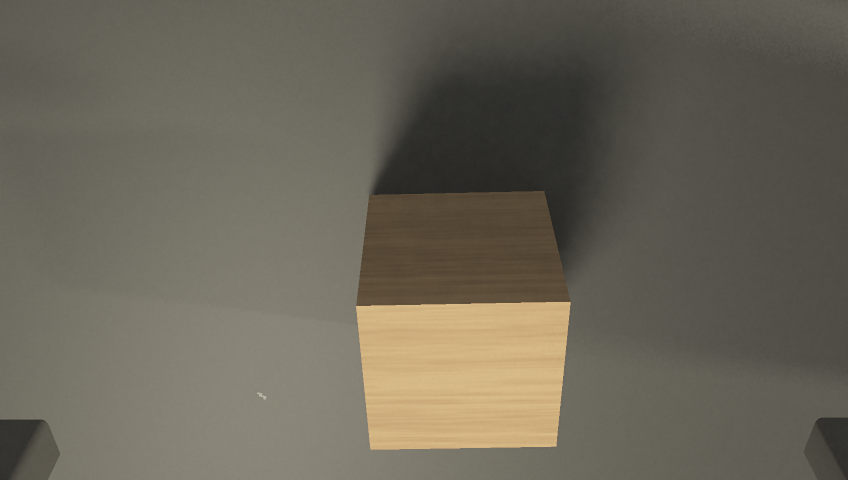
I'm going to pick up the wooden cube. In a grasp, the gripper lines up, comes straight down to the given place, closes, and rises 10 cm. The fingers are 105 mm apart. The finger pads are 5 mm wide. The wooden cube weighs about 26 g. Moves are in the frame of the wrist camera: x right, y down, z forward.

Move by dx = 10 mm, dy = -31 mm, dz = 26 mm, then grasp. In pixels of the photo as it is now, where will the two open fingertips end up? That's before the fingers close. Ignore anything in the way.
(185, 218) and (793, 215)

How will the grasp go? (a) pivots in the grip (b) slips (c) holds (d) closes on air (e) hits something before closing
d

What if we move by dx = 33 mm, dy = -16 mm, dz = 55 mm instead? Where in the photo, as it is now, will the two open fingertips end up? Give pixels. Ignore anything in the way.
(334, 297) and (837, 295)
